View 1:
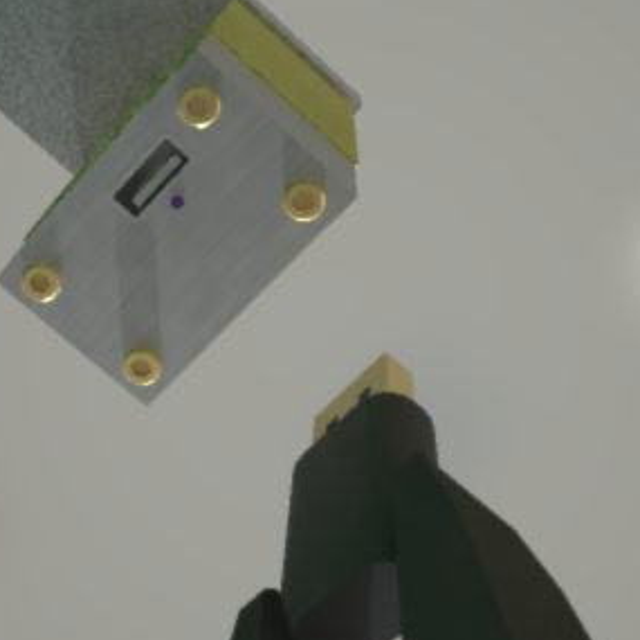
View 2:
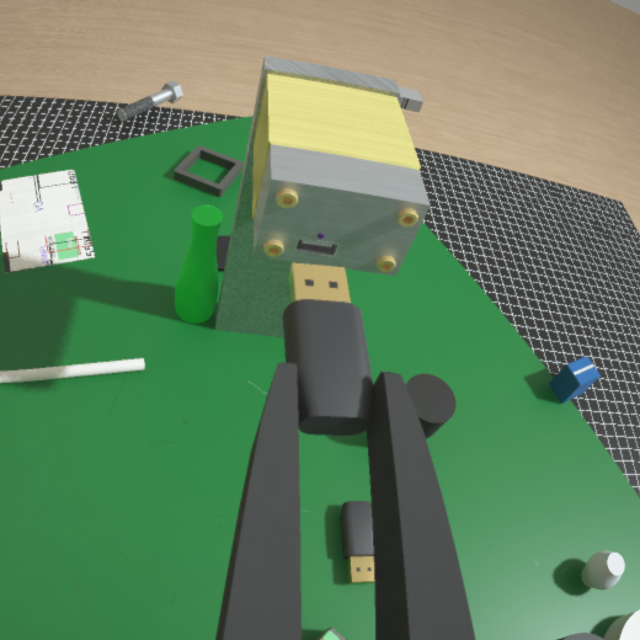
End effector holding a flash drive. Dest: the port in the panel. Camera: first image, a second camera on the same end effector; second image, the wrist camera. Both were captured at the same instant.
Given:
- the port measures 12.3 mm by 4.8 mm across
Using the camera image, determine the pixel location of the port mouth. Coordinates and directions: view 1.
(150, 178)
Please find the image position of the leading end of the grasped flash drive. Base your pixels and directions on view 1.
(363, 396)
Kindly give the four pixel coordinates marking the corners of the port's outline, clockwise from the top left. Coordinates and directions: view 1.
(166, 137), (190, 159), (136, 218), (112, 197)
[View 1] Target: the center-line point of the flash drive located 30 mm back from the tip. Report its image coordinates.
(362, 558)
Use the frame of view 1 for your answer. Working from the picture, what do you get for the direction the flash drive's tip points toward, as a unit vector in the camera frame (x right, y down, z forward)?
[0.03, -0.44, 0.90]
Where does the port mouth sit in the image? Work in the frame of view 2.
(316, 247)
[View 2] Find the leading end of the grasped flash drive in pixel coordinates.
(316, 271)
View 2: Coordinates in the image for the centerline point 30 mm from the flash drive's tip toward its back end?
(330, 387)
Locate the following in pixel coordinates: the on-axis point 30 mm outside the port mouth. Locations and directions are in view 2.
(322, 324)
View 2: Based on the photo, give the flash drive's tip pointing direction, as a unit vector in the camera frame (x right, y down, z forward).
[0.01, -0.80, 0.60]
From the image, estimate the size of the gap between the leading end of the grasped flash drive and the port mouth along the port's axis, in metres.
0.0406 m
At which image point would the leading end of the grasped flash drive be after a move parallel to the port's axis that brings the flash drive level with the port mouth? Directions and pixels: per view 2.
(307, 161)
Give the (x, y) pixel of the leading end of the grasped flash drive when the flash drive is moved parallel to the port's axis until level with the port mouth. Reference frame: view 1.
(354, 270)
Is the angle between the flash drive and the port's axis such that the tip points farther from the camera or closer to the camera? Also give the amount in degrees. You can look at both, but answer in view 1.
closer, 2°
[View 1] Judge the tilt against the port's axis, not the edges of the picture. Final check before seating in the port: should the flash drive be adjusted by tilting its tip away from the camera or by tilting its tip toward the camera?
It should be adjusted by tilting its tip 2° away from the camera.
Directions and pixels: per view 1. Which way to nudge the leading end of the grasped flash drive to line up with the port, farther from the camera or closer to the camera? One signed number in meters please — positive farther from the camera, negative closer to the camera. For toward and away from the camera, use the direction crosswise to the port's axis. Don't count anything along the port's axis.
-0.0076
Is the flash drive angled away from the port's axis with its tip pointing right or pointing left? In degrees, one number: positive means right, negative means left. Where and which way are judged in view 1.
1
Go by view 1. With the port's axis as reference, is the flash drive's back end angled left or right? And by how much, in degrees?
left, 1°
